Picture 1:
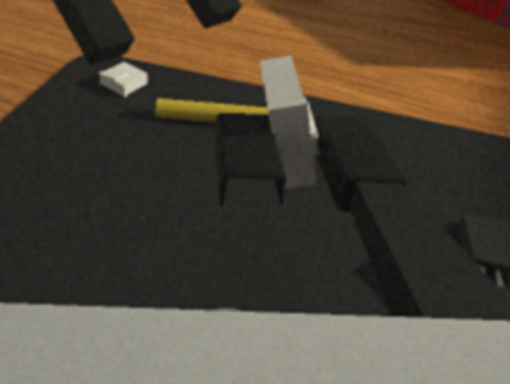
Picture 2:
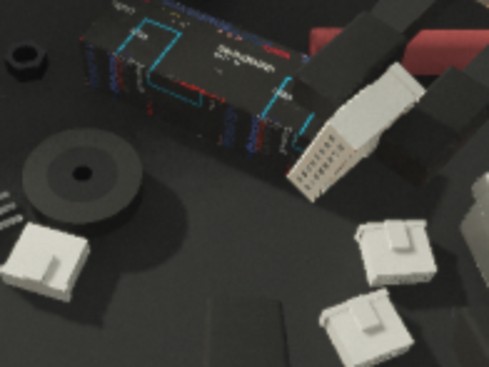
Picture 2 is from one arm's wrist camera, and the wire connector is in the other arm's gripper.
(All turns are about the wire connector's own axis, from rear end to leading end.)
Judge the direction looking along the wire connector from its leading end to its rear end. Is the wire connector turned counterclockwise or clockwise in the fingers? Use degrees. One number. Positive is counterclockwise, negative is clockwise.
-15
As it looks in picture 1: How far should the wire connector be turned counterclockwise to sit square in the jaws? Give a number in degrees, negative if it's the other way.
-15
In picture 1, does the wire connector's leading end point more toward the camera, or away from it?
Away
